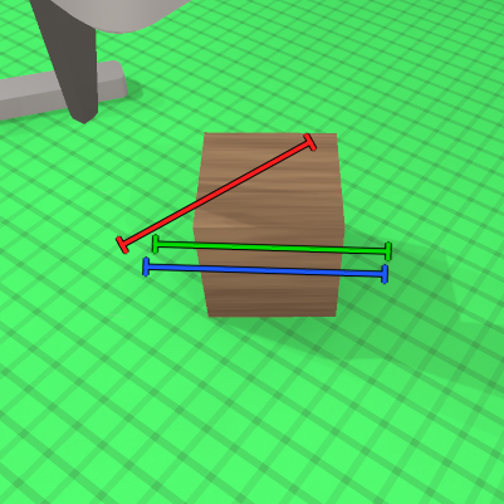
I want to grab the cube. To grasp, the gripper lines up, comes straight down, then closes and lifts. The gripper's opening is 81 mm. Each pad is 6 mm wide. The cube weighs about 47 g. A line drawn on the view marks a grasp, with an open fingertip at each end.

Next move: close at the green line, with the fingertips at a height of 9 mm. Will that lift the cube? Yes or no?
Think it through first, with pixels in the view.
Open fingertips: (155, 244) and (388, 251)
Way in: clear.
The fingers overlap it by 34 mm from their tips.
Width at the pads: 42 mm
Once gripped, the pads press on it head-on.
Weight: about 47 g
Center of mass: (271, 226), 3 mm horizontally from the middle of where it's gripped
The pads can hold that.
Answer: Yes
